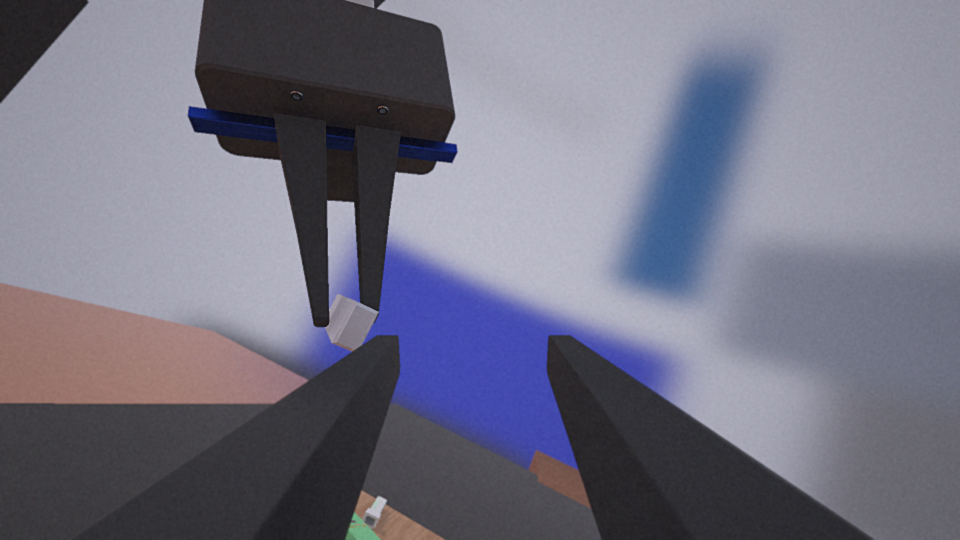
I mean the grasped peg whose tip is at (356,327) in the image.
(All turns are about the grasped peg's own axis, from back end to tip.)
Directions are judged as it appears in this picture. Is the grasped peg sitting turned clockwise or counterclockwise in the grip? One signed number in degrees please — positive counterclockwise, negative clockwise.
-28
